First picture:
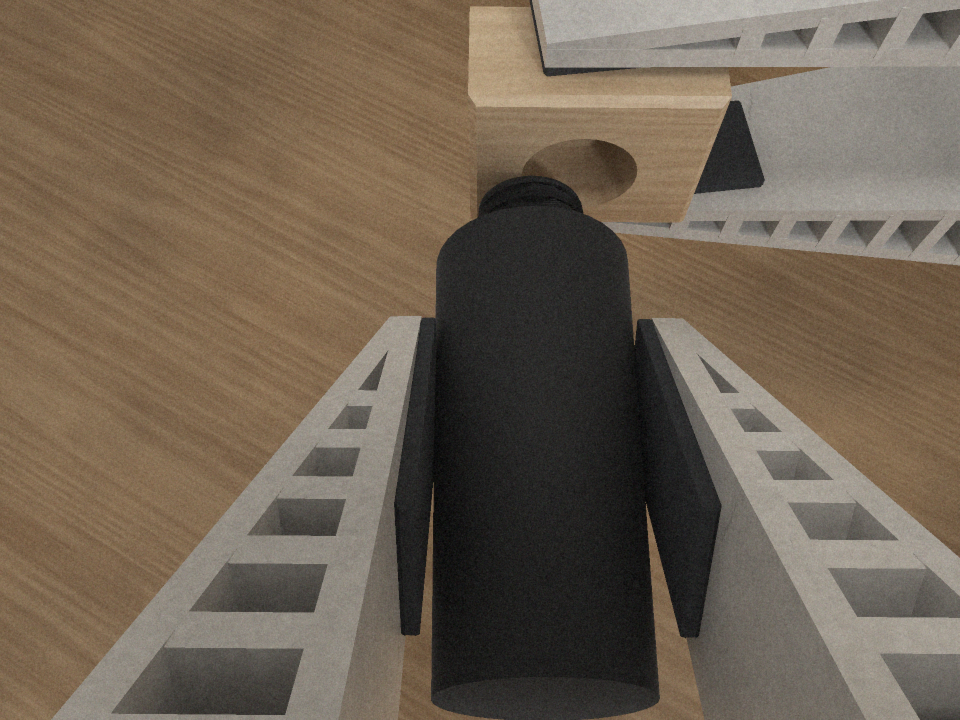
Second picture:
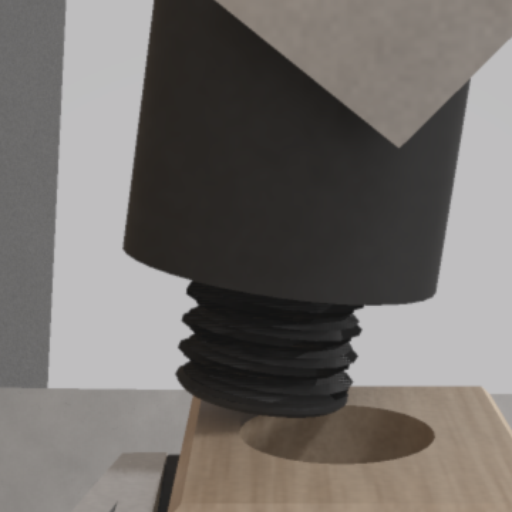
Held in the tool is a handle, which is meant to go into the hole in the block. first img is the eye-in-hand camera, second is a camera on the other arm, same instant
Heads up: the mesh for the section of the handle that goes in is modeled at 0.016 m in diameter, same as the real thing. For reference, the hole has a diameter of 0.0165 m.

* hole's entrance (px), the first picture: (579, 175)
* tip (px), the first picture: (529, 209)
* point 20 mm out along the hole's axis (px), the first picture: (584, 299)
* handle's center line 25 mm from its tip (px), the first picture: (534, 351)
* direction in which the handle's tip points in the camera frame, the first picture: [0.01, -0.85, 0.53]
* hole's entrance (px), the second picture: (336, 432)
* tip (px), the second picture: (262, 391)
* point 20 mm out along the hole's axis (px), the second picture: (341, 191)
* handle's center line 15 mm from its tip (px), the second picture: (286, 223)
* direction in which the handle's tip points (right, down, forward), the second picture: [-0.14, 0.93, 0.34]
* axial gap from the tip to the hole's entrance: 1.7 mm
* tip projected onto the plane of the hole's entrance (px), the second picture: (262, 409)
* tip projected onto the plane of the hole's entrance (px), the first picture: (529, 200)

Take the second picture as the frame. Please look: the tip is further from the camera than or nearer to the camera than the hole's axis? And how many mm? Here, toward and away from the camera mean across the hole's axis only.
further, 6.6 mm

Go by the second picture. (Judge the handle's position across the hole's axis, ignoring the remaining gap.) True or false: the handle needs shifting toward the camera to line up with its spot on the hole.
True

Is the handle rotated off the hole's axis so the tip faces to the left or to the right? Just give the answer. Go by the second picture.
left

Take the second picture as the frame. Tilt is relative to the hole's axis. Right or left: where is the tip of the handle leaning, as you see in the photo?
left
